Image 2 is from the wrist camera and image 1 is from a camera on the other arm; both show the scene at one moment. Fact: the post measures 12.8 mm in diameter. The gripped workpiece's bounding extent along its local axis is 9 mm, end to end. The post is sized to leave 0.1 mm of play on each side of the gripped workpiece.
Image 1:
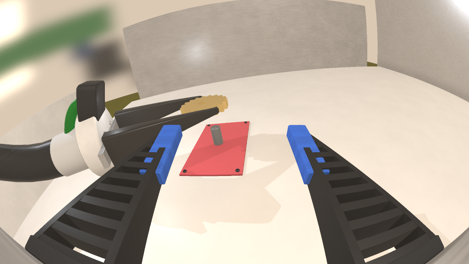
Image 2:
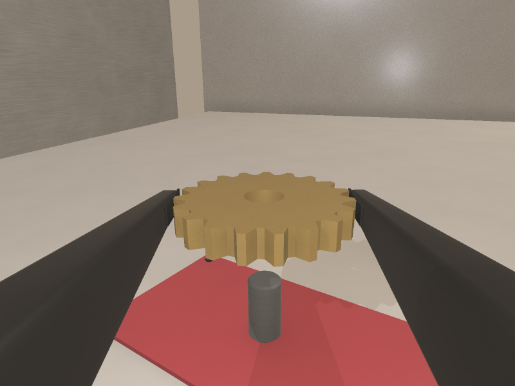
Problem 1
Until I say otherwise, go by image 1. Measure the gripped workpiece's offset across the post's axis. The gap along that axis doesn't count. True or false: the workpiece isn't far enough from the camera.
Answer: True
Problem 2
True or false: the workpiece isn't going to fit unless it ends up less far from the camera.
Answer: False
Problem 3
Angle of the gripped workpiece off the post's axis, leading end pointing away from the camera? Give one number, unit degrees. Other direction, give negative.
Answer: 0
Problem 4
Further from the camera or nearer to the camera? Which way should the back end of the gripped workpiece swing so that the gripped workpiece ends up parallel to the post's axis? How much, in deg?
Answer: 0°
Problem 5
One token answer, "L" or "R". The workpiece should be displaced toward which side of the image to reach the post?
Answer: R
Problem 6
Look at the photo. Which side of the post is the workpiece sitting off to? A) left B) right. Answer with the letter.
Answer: A
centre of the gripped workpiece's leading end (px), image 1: x=205, y=109
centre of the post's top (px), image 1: x=215, y=126
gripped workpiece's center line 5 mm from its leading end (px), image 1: x=204, y=105
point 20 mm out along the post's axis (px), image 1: x=212, y=112
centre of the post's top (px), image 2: x=264, y=278
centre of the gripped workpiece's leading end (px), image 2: x=264, y=221
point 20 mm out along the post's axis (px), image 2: x=264, y=229
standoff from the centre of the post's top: 26 mm
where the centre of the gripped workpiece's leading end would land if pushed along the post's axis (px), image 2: x=264, y=290
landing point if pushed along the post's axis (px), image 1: x=209, y=128
